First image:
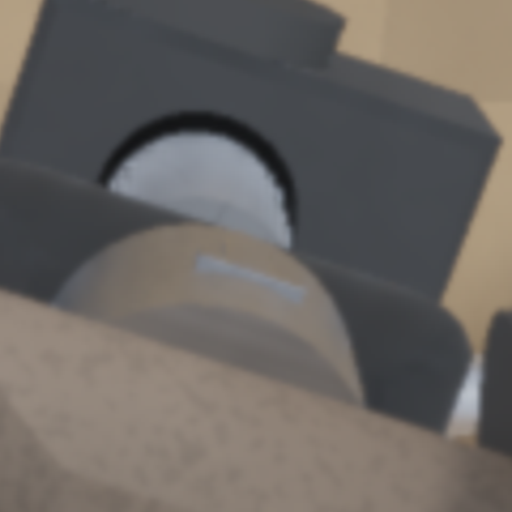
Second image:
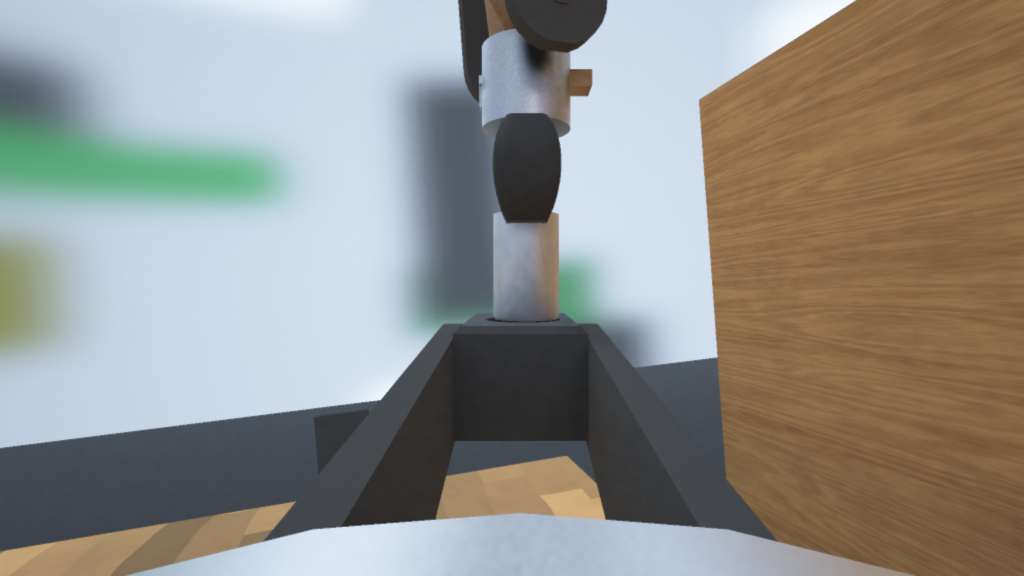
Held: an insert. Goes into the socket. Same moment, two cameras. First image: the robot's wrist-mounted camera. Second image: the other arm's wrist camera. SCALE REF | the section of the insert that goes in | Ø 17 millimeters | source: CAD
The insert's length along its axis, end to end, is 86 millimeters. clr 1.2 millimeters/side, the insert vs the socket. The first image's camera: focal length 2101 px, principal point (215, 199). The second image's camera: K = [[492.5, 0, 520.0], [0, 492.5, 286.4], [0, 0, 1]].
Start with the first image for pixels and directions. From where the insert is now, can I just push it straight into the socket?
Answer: Yes. It's lined up and straight, so guide it straight in.
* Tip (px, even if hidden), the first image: (193, 221)
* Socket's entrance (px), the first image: (195, 212)
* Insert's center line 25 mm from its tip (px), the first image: (193, 292)
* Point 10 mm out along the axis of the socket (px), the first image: (195, 238)
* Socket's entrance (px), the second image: (522, 319)
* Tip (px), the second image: (526, 318)
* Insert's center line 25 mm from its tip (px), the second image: (526, 222)
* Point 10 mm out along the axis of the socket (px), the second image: (523, 280)
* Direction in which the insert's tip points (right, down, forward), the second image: [0.00, 1.00, 0.02]
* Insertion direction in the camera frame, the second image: [0.00, 1.00, 0.02]
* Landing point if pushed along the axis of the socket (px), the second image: (526, 319)
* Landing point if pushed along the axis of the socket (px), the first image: (193, 221)
